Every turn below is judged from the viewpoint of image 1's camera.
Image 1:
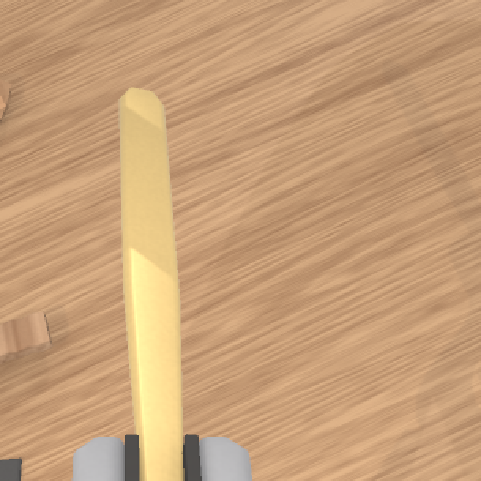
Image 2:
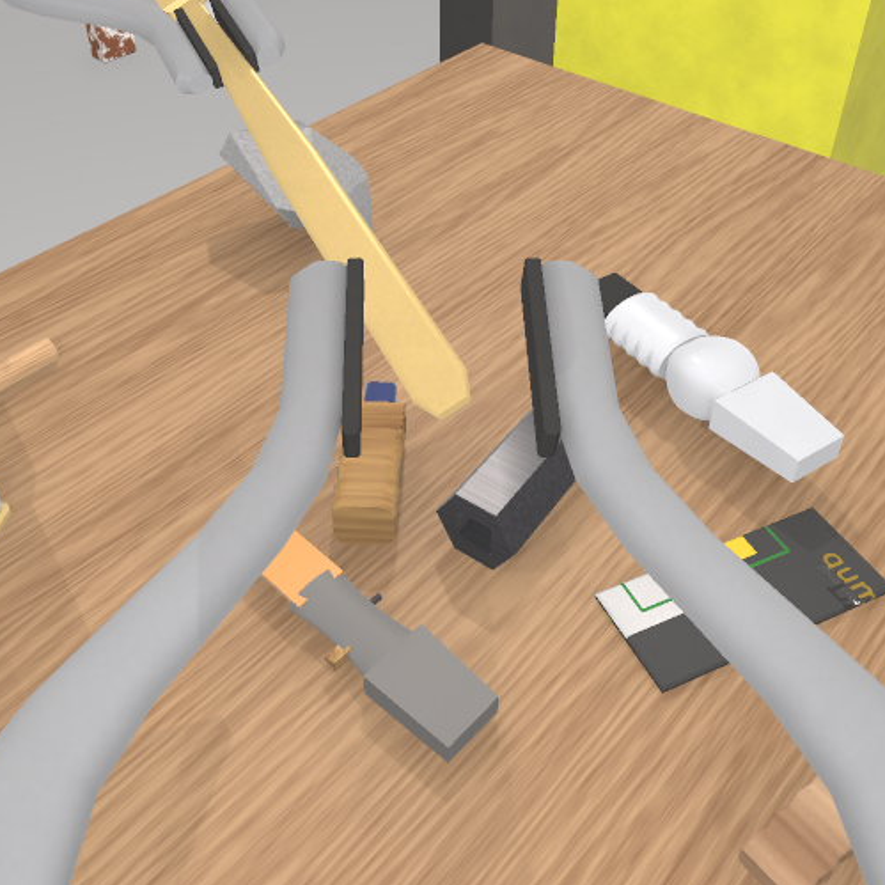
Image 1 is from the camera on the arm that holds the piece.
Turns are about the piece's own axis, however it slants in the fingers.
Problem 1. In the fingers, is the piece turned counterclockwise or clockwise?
Clockwise
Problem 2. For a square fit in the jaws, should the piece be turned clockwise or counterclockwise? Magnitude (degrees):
13 degrees counterclockwise
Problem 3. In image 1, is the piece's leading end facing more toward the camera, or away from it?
Away
